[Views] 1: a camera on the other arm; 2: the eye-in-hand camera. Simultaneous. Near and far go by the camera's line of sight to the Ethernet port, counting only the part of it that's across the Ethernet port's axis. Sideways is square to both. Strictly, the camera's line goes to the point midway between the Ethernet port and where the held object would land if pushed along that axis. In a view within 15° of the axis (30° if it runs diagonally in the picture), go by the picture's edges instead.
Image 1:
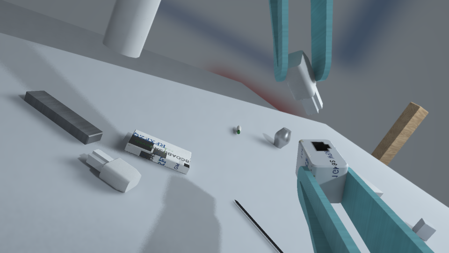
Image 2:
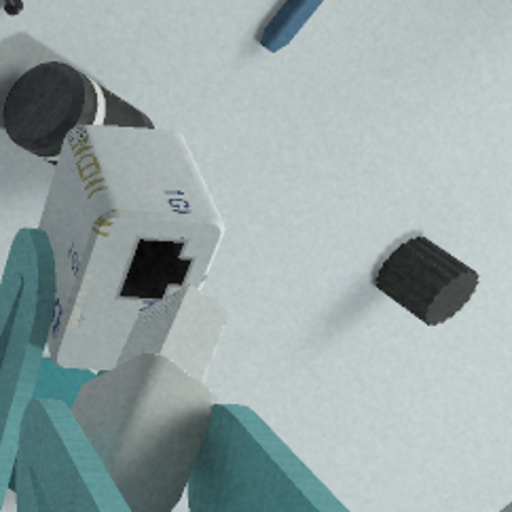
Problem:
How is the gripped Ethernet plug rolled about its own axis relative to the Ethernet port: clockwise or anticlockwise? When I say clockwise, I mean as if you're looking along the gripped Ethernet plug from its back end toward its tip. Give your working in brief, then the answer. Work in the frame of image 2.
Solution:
Across its tip, its midline runs from [158, 292] to [208, 329]
Matched to the Ethernet port, that would run from [153, 297] to [214, 324]
So it's rolled about 21° clockwise
So: clockwise

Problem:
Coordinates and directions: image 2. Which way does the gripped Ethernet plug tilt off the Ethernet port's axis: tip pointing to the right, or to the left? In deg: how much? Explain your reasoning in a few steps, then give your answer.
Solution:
Tip at [183, 310]
20 mm back along its center line: [136, 420]
If it were straight, that would be at [224, 416]
The difference has a component of 85.3 px to the left
At about 7.97 px/mm, that's 85.3 / 7.97 = 10.7 mm
Its back end leans asin(10.7 / 20) = 32° that way, so its tip points to the right
So: right, 32°

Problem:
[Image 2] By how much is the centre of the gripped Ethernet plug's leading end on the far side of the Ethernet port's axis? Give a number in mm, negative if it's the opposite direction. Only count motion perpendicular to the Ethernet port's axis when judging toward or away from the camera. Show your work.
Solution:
Image 2: tip at [183, 310], Ethernet port at [151, 269]
Image 1: tip at [313, 108], Ethernet port at [319, 146]
Let g be the gap along the axis, d the offset away from image 2's camera, and s the offset to the right in image 2
s ≈ 2.2 mm
In image 2 it looks 6.8 mm out along the axis: 0.69 g + 0.72 d - 0.01 s = 6.8
In image 1 it looks 22.8 mm out along the axis: 0.91 g - 0.27 d + 0.32 s = 22.8
Solving: g = 21.1 mm, d = -10.7 mm
So: -10.7
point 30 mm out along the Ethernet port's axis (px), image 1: [326, 99]
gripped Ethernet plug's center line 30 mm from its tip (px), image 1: [297, 69]
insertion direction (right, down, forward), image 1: [0.00, 0.92, 0.38]
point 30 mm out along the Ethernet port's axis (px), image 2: [203, 409]
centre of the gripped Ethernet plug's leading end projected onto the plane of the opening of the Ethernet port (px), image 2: [147, 217]
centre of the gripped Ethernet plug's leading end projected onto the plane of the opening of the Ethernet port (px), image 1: [309, 139]

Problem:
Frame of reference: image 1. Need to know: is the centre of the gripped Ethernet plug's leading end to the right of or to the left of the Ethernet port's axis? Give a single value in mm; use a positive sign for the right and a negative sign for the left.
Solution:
-6.6
